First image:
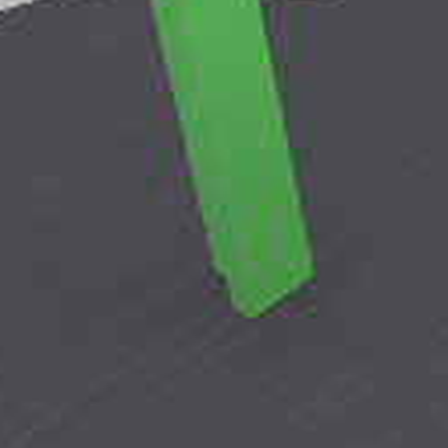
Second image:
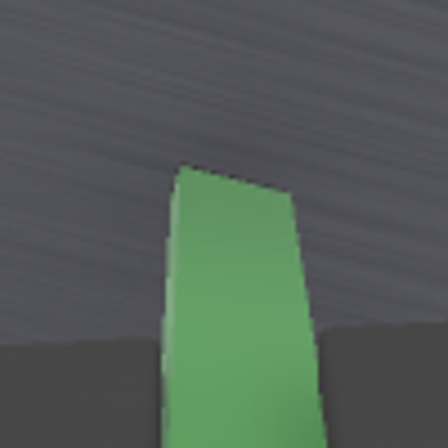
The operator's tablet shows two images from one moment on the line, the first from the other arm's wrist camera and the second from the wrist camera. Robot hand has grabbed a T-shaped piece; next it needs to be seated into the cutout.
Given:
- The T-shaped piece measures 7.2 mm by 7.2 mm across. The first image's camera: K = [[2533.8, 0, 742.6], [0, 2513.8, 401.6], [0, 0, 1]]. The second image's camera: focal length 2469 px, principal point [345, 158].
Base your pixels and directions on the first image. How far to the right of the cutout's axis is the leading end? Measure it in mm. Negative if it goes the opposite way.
0
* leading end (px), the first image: [254, 280]
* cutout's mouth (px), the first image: [255, 281]
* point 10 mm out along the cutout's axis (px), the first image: [235, 192]
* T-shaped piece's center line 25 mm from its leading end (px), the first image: [202, 46]
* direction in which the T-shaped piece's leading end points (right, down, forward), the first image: [0.03, 0.71, 0.70]
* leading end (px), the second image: [221, 233]
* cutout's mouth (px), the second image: [221, 232]
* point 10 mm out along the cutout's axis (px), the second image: [222, 271]
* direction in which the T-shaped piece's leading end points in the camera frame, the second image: [-0.06, -0.20, 0.98]
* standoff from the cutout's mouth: 0 mm
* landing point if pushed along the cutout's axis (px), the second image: [221, 232]
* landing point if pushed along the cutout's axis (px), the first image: [255, 281]
